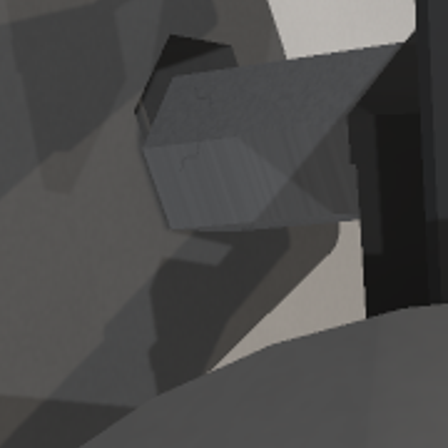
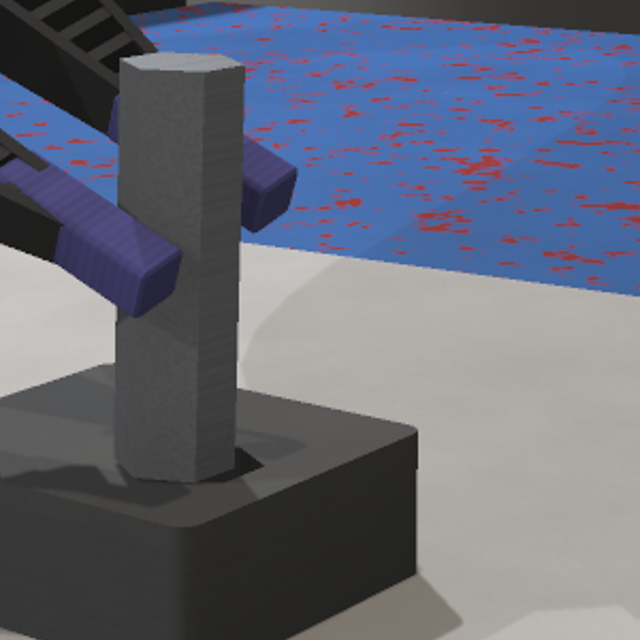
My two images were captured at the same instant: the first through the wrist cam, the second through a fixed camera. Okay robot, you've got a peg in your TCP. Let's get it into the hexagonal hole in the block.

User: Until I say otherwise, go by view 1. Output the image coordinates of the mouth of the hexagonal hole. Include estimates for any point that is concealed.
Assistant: (199, 119)
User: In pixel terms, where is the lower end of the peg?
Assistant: (200, 155)
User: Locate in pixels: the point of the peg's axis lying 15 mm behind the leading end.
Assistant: (316, 141)
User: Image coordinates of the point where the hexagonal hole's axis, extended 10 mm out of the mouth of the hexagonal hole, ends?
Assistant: (273, 111)
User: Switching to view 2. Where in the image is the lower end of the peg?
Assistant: (173, 463)
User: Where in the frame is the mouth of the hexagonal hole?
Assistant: (198, 463)
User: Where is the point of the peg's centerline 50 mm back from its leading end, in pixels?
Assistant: (180, 128)
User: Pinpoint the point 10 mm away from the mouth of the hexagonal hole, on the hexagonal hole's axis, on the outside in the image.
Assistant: (197, 398)
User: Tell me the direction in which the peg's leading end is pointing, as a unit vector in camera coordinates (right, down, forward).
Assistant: [-0.01, 0.97, 0.22]
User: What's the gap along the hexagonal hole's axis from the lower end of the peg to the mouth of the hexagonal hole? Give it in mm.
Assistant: 0 mm
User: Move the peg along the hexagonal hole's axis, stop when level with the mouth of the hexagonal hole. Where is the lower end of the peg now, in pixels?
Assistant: (173, 466)
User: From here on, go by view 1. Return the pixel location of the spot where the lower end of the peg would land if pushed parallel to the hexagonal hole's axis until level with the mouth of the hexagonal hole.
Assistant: (197, 155)
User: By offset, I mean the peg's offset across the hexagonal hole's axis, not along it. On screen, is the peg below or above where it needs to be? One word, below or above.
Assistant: below
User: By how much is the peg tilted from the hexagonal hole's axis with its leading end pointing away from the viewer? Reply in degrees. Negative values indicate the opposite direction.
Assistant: -1.7
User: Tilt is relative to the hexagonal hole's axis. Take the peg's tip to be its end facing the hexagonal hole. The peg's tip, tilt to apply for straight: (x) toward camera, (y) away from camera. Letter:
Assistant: y
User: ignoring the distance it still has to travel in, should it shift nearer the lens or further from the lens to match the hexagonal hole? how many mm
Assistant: further from the lens, 1 mm
